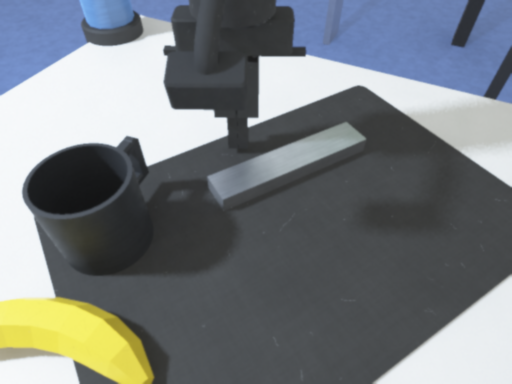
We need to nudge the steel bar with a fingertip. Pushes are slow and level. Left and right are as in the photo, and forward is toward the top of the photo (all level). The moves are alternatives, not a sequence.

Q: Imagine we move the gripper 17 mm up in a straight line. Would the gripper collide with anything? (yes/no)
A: no

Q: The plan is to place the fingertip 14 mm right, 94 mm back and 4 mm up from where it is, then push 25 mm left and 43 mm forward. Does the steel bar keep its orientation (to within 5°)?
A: No

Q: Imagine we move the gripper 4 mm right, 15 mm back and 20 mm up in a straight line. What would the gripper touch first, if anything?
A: Nothing

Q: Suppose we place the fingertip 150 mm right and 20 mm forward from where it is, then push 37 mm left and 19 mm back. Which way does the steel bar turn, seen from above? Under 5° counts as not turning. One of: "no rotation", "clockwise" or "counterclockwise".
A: no rotation

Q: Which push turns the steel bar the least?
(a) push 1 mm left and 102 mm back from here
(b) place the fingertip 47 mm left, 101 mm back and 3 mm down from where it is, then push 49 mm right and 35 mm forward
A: (b)

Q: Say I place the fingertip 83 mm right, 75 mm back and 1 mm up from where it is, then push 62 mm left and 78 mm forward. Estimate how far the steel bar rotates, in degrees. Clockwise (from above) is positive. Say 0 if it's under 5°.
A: 31

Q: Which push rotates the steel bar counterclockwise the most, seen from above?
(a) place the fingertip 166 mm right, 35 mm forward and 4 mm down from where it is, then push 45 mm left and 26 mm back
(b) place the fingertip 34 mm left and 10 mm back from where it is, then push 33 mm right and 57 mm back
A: (b)

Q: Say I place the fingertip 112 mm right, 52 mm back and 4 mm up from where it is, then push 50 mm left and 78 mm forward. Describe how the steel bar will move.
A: It slides, and turns counterclockwise by about 40° (seen from above).

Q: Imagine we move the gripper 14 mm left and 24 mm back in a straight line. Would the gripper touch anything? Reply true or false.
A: false

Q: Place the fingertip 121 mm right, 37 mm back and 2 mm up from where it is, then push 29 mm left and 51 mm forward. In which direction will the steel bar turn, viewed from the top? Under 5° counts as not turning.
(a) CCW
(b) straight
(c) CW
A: a
